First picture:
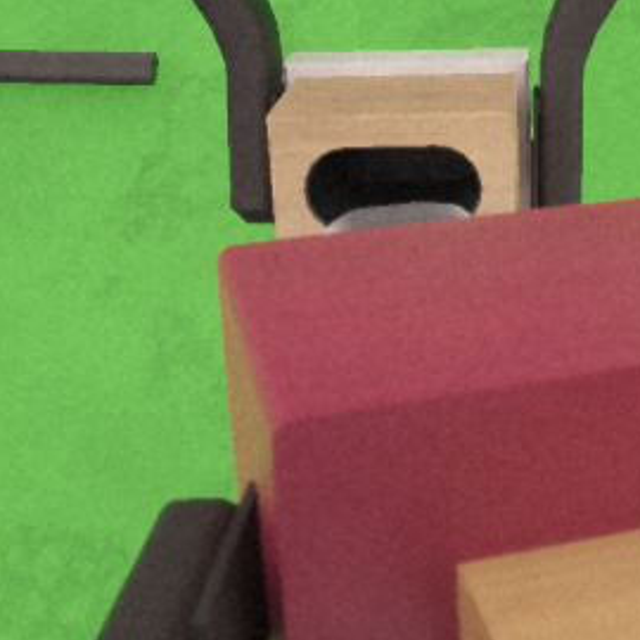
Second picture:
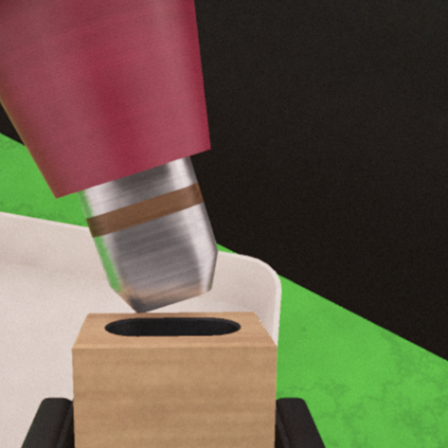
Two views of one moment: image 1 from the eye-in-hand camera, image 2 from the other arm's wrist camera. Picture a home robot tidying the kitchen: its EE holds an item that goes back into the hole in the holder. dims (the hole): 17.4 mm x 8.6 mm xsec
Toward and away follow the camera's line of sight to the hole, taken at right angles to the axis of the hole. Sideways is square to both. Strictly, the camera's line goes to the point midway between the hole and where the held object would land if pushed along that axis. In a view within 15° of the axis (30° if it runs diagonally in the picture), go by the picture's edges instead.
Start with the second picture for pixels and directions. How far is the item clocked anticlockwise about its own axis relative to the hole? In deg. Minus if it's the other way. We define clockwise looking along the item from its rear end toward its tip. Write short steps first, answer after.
Across its tip, its midline runs from (136, 311) to (211, 287)
Matched to the hole, that would run from (136, 311) to (211, 287)
So it's rolled about 0°
Answer: 0
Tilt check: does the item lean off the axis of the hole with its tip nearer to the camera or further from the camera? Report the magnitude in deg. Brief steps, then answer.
If it were straight, the item would be seen about 77° from end-on
It's seen about 77° from end-on
Its rear end leans 77 - 77 = 0°
Answer: 0°
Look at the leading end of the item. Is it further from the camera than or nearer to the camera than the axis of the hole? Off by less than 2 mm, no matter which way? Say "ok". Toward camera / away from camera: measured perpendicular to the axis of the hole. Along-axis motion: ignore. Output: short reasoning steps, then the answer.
The second picture: tip at (173, 299), hole at (172, 326)
The first picture: tip at (389, 228), hole at (393, 189)
Let g be the gap along the axis, d the offset away from the second picture's camera, and s the offset to the right in the second picture
s ≈ 0.1 mm
In the second picture it looks 3.6 mm out along the axis: 0.96 g + 0.27 d = 3.6
In the first picture it looks 3.8 mm out along the axis: 0.3 g + 0.9 d + 0.32 s = 3.8
Solving: g = 2.8 mm, d = 3.2 mm
Answer: further
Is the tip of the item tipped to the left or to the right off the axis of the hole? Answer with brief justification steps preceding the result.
Tip at (173, 299)
30 mm back along its center line: (102, 82)
If it were straight, that would be at (173, 71)
The difference has a component of 70.3 px to the left
At about 7.81 px/mm, that's 70.3 / 7.81 = 9.0 mm
Its rear end leans asin(9.0 / 30) = 17° that way, so its tip points to the right
Answer: right
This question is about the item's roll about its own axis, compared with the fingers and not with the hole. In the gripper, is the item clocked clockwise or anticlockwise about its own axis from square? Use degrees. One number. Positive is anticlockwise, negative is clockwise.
0
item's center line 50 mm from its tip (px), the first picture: (533, 436)
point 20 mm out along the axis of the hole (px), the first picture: (370, 254)
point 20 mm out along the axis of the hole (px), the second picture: (172, 173)
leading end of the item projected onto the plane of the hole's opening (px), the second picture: (173, 320)
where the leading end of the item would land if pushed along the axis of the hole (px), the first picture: (392, 219)
